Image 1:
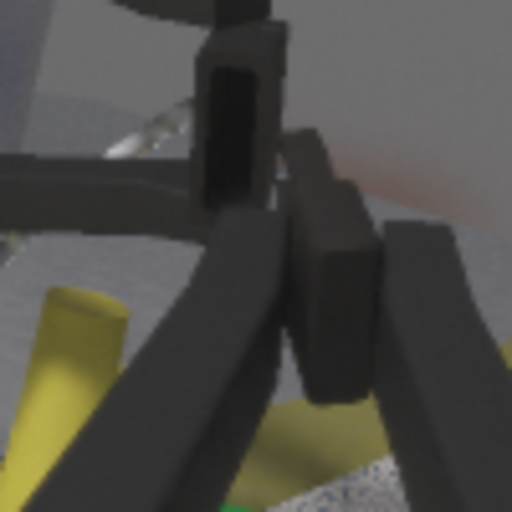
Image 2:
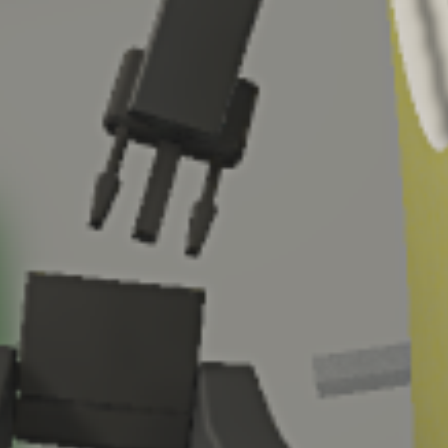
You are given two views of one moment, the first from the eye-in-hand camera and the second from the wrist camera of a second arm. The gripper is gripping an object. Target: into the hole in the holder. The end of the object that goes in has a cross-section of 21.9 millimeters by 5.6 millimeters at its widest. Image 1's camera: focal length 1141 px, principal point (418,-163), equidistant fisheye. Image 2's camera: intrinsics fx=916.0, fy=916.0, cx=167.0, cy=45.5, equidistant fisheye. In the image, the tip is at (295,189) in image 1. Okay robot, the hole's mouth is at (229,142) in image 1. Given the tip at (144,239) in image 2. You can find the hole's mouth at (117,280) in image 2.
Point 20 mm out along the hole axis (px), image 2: (129,158)
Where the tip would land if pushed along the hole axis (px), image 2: (139,282)
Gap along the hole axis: 7.5 mm
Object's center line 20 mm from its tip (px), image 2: (173,136)
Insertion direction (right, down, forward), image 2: [-0.10, 0.97, -0.24]

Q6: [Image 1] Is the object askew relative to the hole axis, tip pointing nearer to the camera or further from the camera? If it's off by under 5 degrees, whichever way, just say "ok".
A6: Nearer
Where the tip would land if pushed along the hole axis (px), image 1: (299,171)
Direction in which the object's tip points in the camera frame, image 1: [-0.27, -0.24, 0.93]
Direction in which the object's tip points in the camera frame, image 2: [-0.25, 0.84, -0.48]

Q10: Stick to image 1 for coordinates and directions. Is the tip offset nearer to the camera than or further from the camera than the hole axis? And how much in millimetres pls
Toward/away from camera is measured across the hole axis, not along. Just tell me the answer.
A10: Further, 1.0 mm
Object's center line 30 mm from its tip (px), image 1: (338,313)
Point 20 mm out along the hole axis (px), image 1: (210,189)

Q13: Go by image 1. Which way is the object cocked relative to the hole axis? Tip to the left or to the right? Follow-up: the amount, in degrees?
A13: Left, 17 degrees

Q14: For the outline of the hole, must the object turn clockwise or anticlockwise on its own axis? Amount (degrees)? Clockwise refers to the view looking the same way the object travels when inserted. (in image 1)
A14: Clockwise, 3 degrees
